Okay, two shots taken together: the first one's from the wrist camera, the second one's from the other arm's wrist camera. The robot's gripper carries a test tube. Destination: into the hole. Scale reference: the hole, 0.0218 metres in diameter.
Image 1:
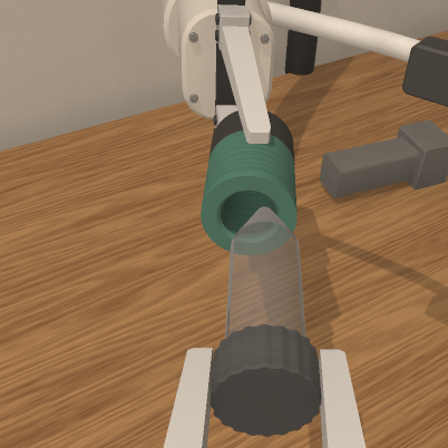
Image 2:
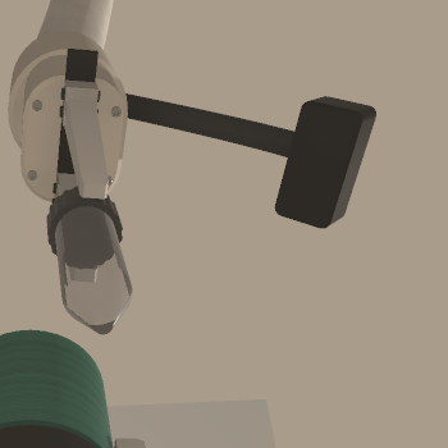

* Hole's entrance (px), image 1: (248, 217)
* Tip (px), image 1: (264, 213)
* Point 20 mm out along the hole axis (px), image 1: (247, 249)
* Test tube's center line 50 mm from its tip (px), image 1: (265, 321)
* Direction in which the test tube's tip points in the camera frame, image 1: [-0.01, -0.66, 0.75]
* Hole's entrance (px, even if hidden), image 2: (30, 394)
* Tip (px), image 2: (103, 326)
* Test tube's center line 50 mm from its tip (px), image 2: (88, 251)
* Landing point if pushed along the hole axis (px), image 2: (112, 377)
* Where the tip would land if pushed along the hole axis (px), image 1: (265, 172)
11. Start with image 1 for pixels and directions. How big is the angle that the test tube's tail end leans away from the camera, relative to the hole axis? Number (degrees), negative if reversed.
1
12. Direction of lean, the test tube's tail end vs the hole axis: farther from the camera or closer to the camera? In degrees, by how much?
Farther, 1°
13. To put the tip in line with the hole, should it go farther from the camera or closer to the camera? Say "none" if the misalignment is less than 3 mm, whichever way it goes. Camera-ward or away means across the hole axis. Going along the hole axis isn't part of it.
Farther
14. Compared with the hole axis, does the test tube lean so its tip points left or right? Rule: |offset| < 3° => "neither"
neither
